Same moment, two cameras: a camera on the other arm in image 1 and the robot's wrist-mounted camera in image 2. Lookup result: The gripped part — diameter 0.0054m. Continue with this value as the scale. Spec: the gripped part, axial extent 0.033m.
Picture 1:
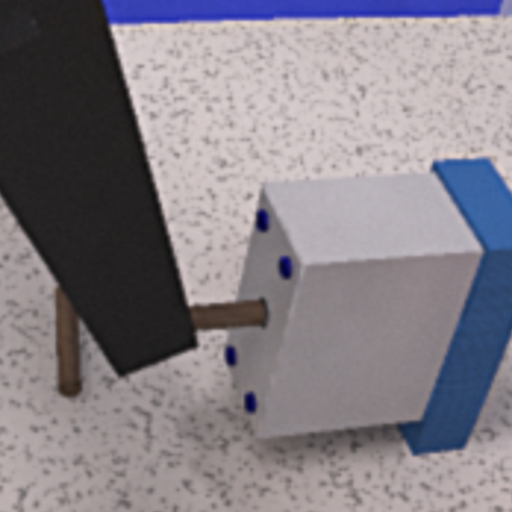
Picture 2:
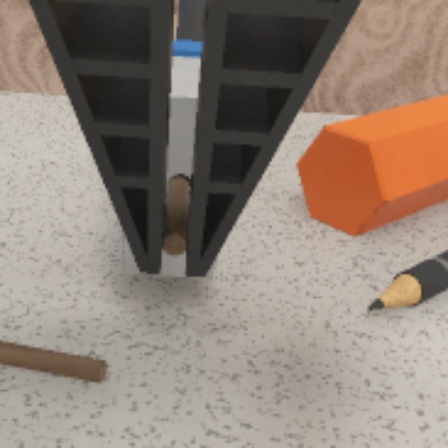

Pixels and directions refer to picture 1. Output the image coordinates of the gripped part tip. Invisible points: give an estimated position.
(261, 312)

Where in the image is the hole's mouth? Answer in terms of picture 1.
(263, 313)

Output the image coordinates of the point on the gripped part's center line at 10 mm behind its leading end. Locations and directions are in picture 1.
(215, 316)

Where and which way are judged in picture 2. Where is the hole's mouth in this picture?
(180, 186)

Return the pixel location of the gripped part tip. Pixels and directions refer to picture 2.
(178, 187)

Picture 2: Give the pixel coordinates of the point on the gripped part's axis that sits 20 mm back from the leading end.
(176, 220)

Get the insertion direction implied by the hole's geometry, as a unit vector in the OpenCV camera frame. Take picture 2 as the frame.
[0.01, -0.48, 0.88]

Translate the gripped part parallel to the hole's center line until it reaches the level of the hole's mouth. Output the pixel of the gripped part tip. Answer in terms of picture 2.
(178, 186)

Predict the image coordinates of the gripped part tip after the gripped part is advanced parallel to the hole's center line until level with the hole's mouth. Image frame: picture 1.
(262, 312)
